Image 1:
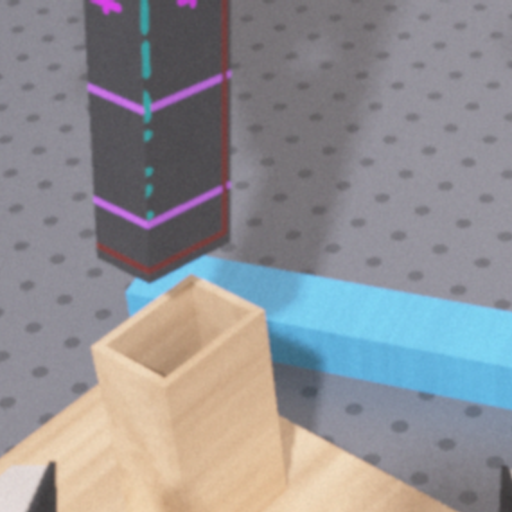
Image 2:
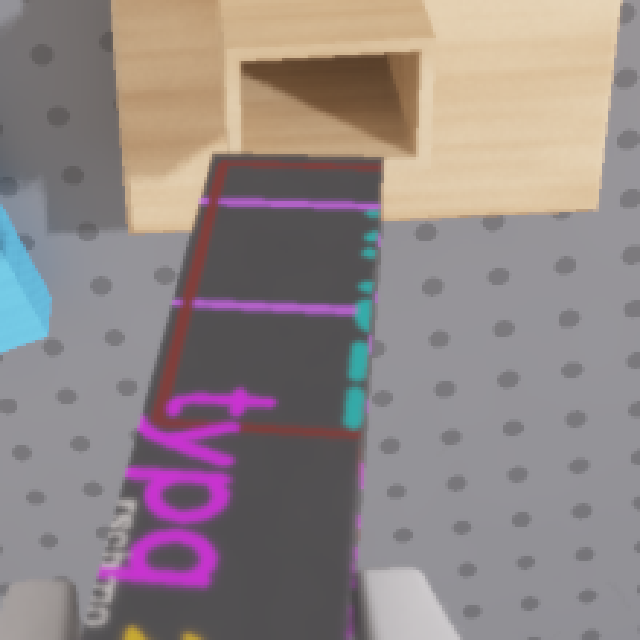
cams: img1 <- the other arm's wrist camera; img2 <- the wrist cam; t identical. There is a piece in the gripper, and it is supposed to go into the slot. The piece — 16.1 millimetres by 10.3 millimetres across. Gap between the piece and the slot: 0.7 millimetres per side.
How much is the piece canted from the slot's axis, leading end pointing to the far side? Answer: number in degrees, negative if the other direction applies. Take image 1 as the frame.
-6.2
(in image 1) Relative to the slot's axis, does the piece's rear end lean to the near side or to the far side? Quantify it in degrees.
6.2° to the far side
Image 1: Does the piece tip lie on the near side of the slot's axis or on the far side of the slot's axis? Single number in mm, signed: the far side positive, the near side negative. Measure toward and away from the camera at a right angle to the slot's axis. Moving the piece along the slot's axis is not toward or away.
6.2
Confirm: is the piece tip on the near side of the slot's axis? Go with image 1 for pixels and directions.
No
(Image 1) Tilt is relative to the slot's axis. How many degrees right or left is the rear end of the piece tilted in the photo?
7.1° right.
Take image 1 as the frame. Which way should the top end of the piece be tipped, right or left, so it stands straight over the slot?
It should be tipped left.
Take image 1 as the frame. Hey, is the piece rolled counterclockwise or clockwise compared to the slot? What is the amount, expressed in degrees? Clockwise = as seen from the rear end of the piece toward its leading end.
0.0°
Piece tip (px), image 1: (164,251)
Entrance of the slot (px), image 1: (178,328)
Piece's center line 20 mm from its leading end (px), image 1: (161,120)
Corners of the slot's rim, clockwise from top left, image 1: (104,345), (191,281), (250,311), (164,378)
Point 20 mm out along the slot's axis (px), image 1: (158,212)
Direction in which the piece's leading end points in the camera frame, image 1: [-0.04, 0.81, 0.59]
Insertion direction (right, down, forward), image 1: [0.07, 0.72, 0.69]
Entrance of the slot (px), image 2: (329,110)
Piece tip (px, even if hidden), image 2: (297,199)
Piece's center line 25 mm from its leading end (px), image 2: (272,352)
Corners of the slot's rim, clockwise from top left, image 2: (239,61), (421,51), (417,157), (242,166)
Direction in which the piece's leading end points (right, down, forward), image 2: [0.20, -0.54, 0.82]
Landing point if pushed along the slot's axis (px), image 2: (290,154)
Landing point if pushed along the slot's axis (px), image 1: (173,301)
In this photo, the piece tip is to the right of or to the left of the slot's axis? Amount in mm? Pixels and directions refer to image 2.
4.6 mm left
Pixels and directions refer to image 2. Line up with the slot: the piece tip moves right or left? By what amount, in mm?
4.6 mm right
